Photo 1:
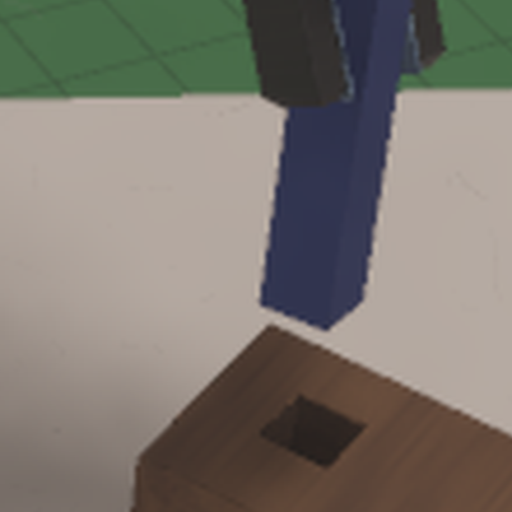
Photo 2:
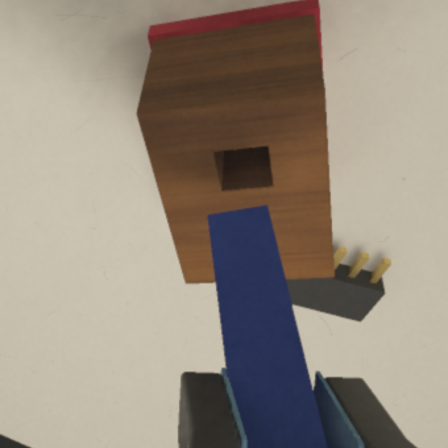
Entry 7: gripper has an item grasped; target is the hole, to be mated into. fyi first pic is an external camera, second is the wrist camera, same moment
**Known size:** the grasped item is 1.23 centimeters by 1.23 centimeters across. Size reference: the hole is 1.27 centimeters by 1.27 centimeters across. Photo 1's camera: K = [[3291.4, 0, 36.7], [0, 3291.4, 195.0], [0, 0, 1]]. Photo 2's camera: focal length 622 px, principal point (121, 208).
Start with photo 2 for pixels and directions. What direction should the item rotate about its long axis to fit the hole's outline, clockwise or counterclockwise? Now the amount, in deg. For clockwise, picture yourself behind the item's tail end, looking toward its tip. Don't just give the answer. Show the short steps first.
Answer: Across its tip, its midline runs from (211, 236) to (270, 227)
Matched to the hole, that would run from (211, 237) to (270, 227)
So it's rolled about 1° clockwise
=> counterclockwise, 1 degree
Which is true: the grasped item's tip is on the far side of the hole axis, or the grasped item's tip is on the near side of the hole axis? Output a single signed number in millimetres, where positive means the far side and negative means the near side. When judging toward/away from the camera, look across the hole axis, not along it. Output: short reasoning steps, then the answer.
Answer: Photo 2: tip at (240, 232), hole at (244, 169)
Photo 1: tip at (311, 303), hole at (313, 430)
Let g be the gap along the axis, d the offset away from photo 2's camera, and s the offset to the right in photo 2
s ≈ -0.4 mm
In photo 2 it looks 13.0 mm out along the axis: 0.64 g + 0.77 d = 13.0
In photo 1 it looks 19.7 mm out along the axis: 0.75 g - 0.35 d + 0.56 s = 19.7
Solving: g = 24.8 mm, d = -3.7 mm
=> -3.7
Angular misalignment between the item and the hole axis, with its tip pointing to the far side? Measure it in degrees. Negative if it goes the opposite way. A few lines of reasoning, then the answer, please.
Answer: If it were straight, the item would be seen about 46° from end-on
It's seen about 41° from end-on
Its tail end leans 46 - 41 = 5° to the near side, so its tip points to the far side
=> 5
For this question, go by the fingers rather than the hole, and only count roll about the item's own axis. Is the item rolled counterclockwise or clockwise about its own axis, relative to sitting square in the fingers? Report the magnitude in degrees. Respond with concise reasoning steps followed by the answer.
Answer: Across its tip, its midline runs from (211, 236) to (270, 227)
Square in the fingers, that would run from (211, 231) to (270, 233)
So it's rolled about 15° counterclockwise
=> counterclockwise, 15 degrees
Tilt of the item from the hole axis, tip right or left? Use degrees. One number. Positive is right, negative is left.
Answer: -8
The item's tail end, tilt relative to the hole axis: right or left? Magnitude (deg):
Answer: right, 8 degrees
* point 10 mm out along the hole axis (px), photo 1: (320, 384)
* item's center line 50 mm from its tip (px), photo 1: (354, 19)
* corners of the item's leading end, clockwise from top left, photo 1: (258, 305), (296, 275), (363, 301), (326, 332)
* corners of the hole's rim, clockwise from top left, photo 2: (213, 152), (268, 146), (273, 187), (221, 191)
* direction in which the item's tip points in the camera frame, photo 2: [0.03, -0.62, 0.78]
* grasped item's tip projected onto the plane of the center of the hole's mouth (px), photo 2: (242, 157)
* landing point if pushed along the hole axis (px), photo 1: (293, 420)
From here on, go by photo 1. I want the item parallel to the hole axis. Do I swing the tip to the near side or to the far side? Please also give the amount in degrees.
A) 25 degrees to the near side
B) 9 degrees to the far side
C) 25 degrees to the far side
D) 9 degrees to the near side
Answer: B
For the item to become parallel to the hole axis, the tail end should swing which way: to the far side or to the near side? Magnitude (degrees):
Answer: near side, 9 degrees
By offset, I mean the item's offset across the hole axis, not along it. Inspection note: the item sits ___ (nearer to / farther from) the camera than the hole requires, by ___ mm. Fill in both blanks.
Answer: Farther from, 1.7 mm
